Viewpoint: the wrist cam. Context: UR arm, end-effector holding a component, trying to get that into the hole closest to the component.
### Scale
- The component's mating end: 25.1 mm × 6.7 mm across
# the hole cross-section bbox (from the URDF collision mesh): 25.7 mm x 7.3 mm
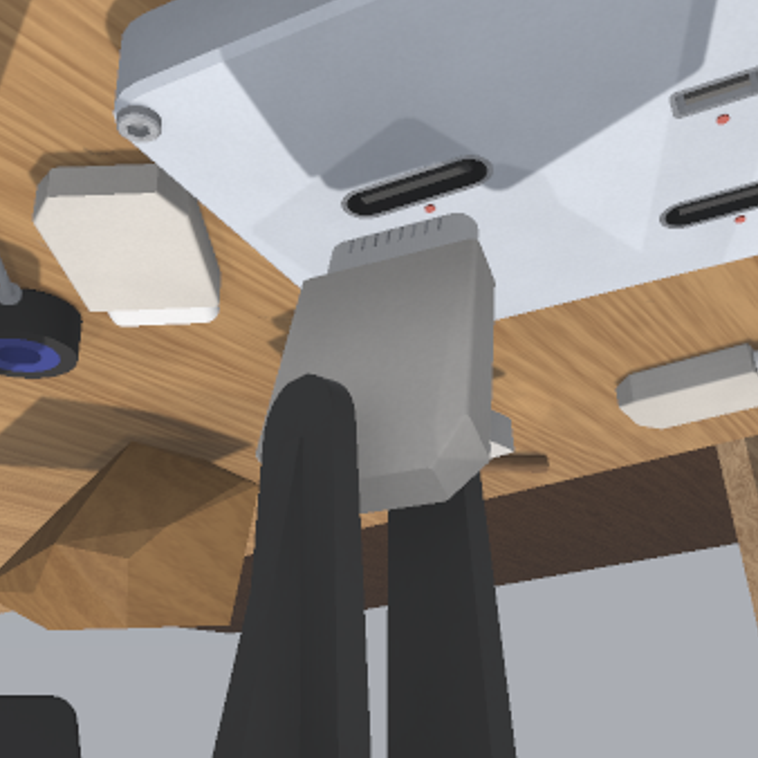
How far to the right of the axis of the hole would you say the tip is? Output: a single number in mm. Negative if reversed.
-3
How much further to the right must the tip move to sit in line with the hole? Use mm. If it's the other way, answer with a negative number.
3
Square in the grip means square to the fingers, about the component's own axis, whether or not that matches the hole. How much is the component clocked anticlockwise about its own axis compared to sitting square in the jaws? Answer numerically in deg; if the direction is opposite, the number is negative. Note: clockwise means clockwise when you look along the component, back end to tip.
-27
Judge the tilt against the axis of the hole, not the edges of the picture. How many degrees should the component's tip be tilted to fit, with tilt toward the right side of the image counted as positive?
-8°
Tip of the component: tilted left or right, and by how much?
Right by 8°
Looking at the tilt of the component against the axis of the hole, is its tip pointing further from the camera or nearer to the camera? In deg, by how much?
21° further
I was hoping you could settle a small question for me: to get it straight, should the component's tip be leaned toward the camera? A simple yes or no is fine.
Yes
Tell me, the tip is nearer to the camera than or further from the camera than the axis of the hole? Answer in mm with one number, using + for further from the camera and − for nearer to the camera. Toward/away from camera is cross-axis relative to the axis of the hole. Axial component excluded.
-3
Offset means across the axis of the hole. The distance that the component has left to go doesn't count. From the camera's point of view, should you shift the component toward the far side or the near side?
The far side
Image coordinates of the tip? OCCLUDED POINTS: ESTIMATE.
(403, 243)
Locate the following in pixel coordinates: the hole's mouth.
(415, 188)
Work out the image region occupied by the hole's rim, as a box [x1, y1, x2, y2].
[346, 158, 487, 215]
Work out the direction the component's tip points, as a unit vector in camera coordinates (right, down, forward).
[0.10, -0.69, 0.72]
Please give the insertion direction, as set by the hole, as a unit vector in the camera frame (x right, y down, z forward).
[-0.05, -0.90, 0.44]
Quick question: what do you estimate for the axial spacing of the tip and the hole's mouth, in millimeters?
13
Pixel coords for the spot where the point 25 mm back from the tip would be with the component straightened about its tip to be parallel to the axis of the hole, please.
(413, 383)
